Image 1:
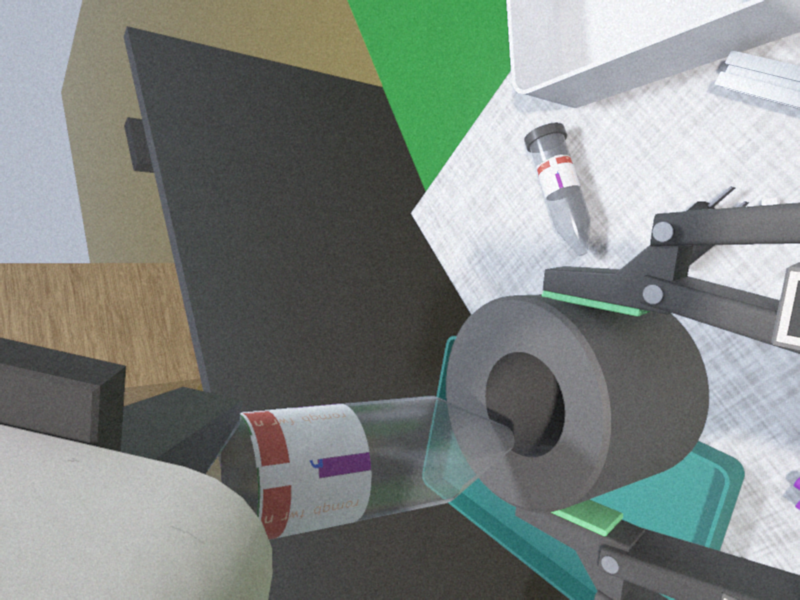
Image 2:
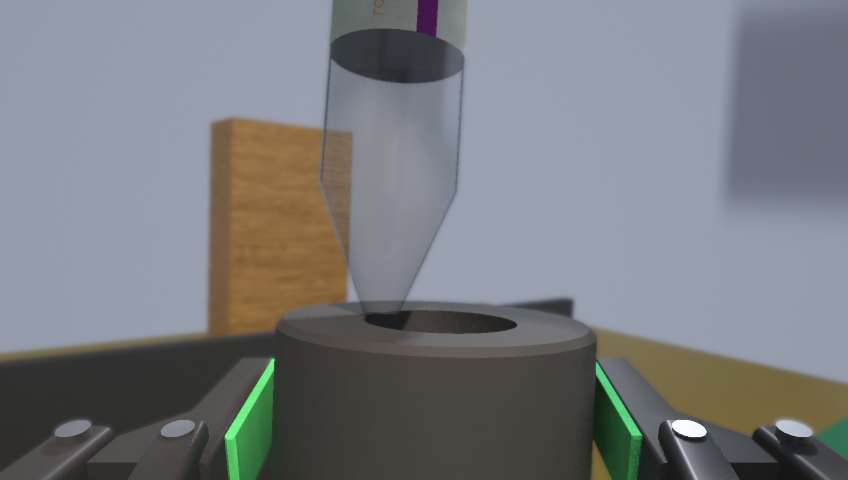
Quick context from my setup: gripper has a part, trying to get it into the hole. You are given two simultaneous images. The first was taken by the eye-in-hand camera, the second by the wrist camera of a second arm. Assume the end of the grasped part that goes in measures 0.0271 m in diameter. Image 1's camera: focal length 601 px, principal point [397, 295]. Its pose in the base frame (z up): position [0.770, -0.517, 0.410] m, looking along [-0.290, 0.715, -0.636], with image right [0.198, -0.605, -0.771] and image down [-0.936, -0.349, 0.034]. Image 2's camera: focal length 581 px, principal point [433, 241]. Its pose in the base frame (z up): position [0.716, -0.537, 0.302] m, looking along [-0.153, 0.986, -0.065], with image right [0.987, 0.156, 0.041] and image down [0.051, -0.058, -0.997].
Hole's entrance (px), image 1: [522, 404]
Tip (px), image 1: [506, 438]
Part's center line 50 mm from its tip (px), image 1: [346, 461]
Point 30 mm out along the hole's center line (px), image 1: [438, 420]
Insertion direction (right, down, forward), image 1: [0.80, -0.03, 0.59]
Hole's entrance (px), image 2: [440, 320]
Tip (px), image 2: [380, 313]
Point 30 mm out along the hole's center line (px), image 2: [446, 159]
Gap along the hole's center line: 0.5 mm
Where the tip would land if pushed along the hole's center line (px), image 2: [380, 315]
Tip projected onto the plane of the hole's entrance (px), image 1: [507, 438]

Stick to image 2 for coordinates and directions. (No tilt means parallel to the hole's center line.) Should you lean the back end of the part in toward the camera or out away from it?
toward

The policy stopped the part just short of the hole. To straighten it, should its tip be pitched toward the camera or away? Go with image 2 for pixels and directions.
Its tip should be pitched away from the camera.

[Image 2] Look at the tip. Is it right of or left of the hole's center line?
Left

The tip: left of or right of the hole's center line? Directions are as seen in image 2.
Left

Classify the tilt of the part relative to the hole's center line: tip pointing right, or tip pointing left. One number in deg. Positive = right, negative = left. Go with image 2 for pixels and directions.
-1

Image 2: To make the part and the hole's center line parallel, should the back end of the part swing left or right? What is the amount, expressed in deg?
Left, 1°

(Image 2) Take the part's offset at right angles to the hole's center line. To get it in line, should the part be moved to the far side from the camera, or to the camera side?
To the camera side, 4.1 mm.

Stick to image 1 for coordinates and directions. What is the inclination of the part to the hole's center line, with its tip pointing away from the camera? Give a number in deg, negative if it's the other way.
-4

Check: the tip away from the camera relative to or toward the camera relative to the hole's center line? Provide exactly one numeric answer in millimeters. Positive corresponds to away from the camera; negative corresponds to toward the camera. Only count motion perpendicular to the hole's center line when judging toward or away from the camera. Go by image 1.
8.9

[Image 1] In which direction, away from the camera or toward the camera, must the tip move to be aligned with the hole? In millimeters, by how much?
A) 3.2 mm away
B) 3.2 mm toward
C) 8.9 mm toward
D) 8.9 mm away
C
